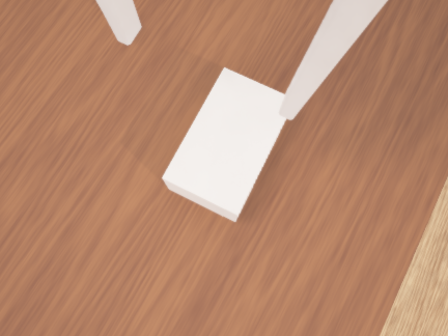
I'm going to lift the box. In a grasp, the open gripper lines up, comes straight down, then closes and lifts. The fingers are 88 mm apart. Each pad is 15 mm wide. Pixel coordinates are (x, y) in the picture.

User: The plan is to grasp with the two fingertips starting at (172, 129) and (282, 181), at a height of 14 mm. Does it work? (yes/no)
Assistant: yes
